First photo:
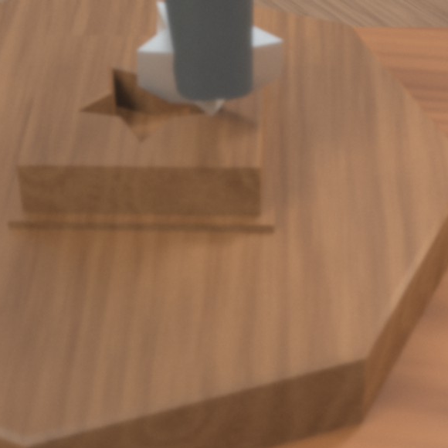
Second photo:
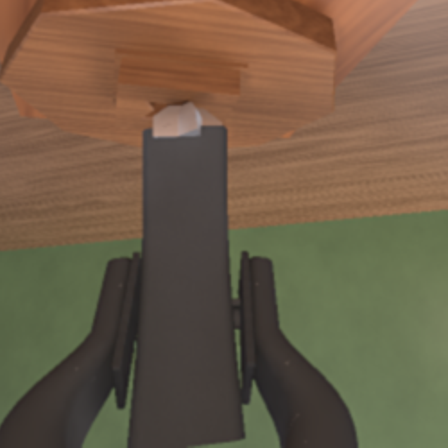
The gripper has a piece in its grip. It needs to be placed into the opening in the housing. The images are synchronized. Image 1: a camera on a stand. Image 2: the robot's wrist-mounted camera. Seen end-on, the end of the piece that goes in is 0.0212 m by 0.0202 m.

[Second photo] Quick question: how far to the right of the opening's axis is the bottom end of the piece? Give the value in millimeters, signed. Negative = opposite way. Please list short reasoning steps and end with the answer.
Tip at (185, 110), opening at (173, 112)
Gap along the axis ≈ 2.6 mm
Pushed straight in, it lands at (185, 102)
Its miss has a component of 11.6 px to the right
Scale that way ≈ 3.13 px/mm
Offset = 11.6 / 3.13 = 3.7 mm
=> +3.7

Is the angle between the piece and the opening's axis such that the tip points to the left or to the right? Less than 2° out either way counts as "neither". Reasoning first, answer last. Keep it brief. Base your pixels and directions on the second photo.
Tip at (185, 110)
50 mm back along its center line: (186, 292)
If it were straight, that would be at (173, 293)
The difference has a component of 12.7 px to the right
At about 4.01 px/mm, that's 12.7 / 4.01 = 3.2 mm
Its tail end leans asin(3.2 / 50) = 4° that way, so its tip points to the left
=> left

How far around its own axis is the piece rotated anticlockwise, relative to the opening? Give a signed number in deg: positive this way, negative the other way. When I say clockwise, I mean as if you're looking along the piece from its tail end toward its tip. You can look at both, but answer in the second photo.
+10

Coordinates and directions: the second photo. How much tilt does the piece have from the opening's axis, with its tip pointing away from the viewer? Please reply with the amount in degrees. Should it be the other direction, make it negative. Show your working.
If it were straight, the piece would be seen about 66° from end-on
It's seen about 65° from end-on
Its tail end leans 66 - 65 = 1° toward the viewer, so its tip points away from the viewer
=> +1

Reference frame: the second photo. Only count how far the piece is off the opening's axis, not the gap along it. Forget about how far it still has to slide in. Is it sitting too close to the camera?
Yes

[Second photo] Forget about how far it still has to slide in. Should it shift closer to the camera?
No
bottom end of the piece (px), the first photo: (206, 92)
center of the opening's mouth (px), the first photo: (148, 96)
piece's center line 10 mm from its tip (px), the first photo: (207, 37)
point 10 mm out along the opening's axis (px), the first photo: (145, 40)
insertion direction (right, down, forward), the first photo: [0.06, 0.78, 0.62]
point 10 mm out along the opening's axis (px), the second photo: (171, 142)
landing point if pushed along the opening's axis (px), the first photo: (207, 106)

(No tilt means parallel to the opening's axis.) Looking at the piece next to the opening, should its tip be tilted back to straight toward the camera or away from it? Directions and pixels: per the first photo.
Its tip should be tilted back toward the camera.

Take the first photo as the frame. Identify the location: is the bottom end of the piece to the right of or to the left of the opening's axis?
right

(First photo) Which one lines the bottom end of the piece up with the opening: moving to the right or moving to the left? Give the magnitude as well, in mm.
left, 8.9 mm
